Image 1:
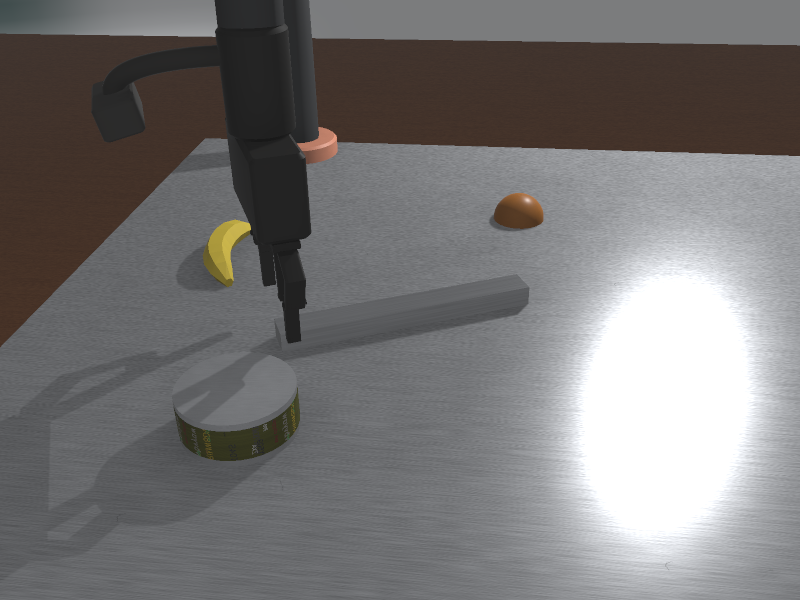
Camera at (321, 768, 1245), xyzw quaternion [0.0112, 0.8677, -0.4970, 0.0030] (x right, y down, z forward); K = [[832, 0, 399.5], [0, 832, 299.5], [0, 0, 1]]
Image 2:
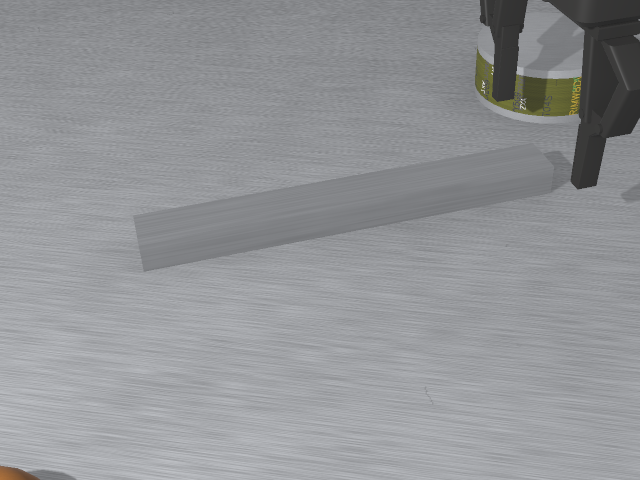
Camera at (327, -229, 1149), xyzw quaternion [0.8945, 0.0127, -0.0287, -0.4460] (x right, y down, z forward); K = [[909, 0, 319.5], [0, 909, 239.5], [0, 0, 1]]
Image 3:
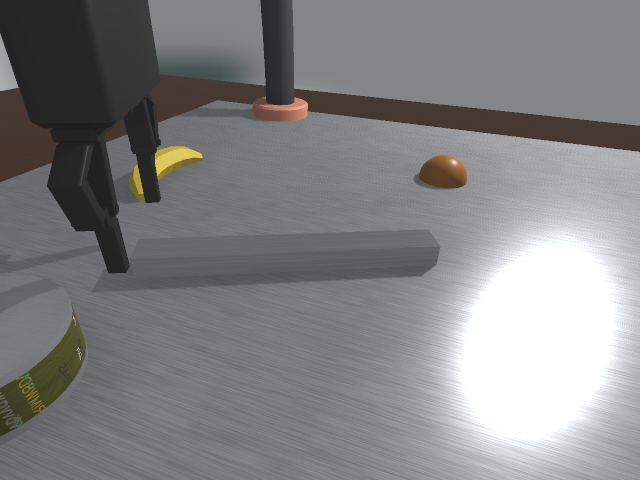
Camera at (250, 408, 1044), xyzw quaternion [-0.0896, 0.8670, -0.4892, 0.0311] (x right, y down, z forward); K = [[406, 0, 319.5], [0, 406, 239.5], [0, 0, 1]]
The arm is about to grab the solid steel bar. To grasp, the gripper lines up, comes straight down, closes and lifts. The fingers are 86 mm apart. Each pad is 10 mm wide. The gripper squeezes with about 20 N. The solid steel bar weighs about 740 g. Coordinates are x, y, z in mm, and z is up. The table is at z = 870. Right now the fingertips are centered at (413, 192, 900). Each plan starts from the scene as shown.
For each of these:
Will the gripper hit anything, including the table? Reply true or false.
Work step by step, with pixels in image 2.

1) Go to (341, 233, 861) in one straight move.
Path of the gripper's tip: (540, 137) to (400, 159)
Height above the table: 30 mm to -9 mm
After 49 mm, a finger hits the solid steel bar at (502, 176).
Answer: true

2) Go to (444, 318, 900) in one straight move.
Path of the gripper's tip: (540, 137) to (560, 35)
Height above the table: 30 mm to 30 mm
After 27 mm, a finger hits the can at (514, 65).
Answer: true
